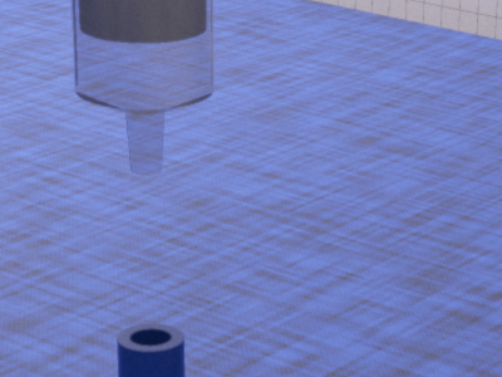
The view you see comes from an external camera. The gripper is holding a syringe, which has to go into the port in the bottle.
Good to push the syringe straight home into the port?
Yes. It's lined up and straight, so slide it straight in.
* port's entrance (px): (150, 337)
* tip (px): (146, 170)
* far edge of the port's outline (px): (150, 328)
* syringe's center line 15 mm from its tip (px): (144, 72)
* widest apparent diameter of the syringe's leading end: 31 px
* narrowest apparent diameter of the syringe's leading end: 10 px
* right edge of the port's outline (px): (171, 336)
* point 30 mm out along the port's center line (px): (145, 154)
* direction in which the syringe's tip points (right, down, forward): [-0.03, 0.91, 0.42]
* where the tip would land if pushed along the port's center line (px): (150, 337)
